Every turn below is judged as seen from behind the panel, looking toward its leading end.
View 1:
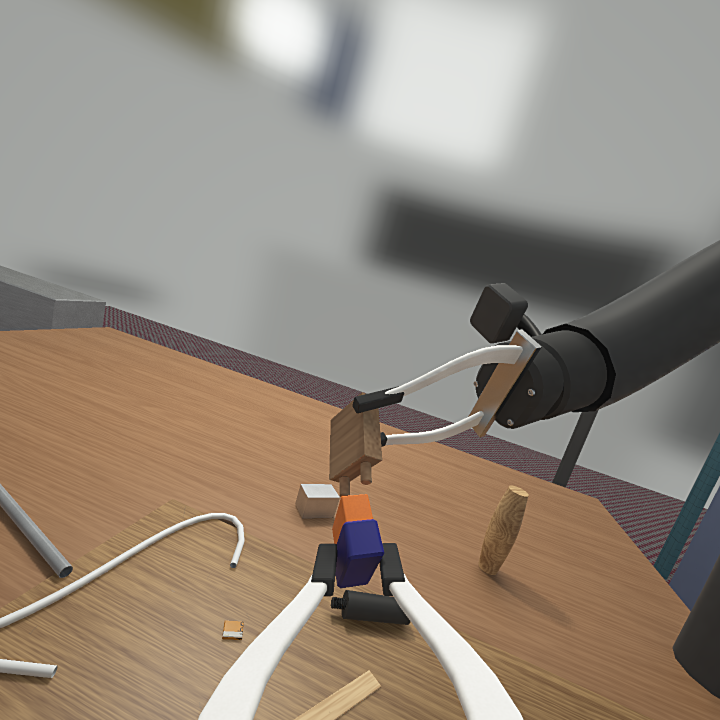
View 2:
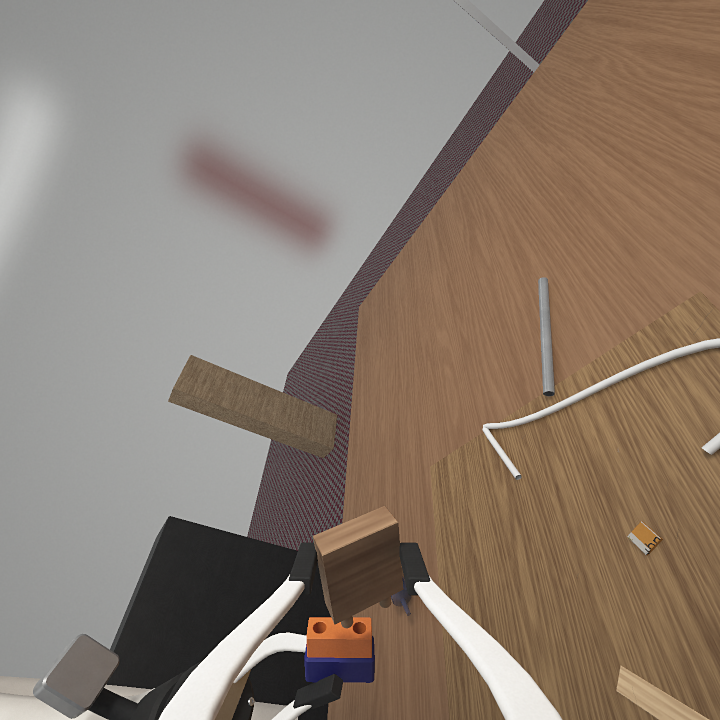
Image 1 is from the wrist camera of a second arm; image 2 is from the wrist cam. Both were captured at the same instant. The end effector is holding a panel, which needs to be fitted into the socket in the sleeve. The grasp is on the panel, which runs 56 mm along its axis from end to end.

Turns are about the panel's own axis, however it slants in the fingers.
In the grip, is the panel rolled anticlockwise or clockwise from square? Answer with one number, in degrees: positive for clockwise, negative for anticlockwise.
-25

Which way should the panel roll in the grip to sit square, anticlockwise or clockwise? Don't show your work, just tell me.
Clockwise
